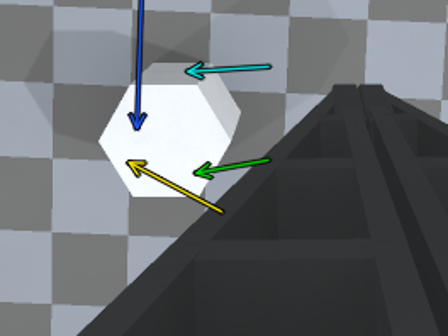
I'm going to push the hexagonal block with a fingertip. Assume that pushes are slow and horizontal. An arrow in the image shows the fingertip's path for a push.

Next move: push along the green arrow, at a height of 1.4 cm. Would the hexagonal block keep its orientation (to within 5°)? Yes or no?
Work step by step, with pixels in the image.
The push goes from (268, 160) to (196, 173).
In the image, it goes mostly left.
The center of mass is at (174, 125). Projected to the push's height, it's at (176, 121).
The push's line passes below the center of mass.
Pushing left, below the center of mass, turns it clockwise.
Answer: No
